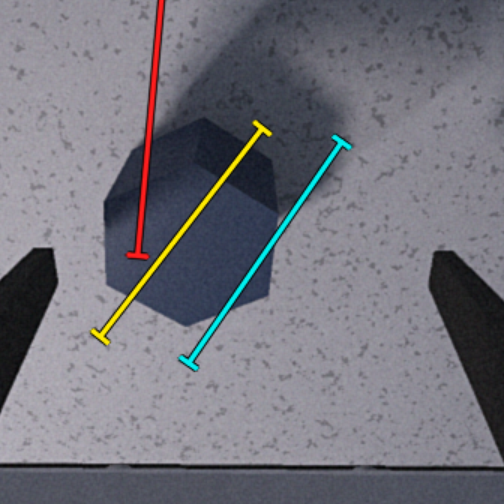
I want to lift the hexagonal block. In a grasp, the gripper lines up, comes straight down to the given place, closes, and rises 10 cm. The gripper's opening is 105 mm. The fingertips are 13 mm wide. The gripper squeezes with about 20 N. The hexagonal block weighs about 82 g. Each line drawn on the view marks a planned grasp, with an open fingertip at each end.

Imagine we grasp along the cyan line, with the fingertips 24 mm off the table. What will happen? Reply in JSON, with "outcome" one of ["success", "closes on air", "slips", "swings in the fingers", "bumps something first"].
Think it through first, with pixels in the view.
Open fingertips: [188, 363] and [341, 142]
Way in: clear.
The fingers overlap it by 15 mm from their tips.
They meet a corner or a slope.
That's too steep for friction to hold.
Answer: {"outcome": "slips"}
